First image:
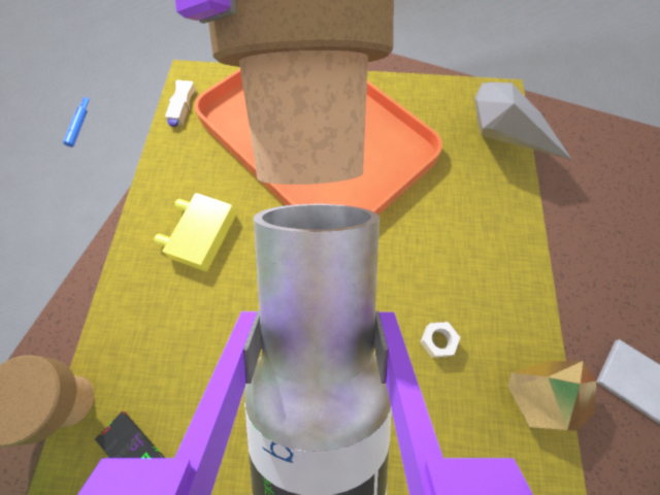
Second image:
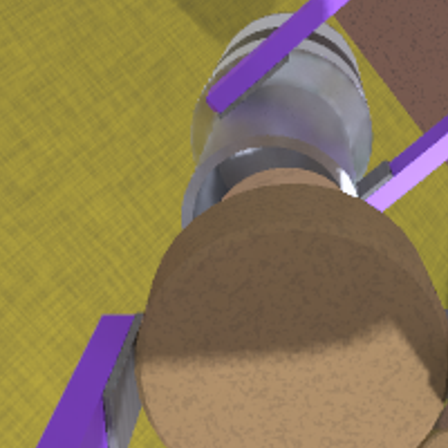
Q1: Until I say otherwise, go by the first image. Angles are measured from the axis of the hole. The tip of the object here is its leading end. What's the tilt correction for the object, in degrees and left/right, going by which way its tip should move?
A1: 2° left
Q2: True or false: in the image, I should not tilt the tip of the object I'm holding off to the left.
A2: False
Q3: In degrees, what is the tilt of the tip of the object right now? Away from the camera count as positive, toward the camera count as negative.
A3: +3°
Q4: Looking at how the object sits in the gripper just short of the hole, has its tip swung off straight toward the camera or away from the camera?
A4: Its tip has swung 3° away from the camera.
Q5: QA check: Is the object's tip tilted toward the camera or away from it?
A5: The tip is tilted 3° away from the camera.
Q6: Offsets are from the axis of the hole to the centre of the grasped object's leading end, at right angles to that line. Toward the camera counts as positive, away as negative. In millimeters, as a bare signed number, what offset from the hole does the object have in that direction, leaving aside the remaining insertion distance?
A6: 3.1
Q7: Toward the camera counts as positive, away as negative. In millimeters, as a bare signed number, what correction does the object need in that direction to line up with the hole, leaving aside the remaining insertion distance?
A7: -3.1
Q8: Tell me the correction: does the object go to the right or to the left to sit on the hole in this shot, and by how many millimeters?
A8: To the right, 1.6 millimeters
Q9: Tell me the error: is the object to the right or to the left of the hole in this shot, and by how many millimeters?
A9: To the left, 1.6 millimeters
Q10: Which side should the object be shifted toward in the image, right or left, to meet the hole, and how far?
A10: Right, 1.6 mm
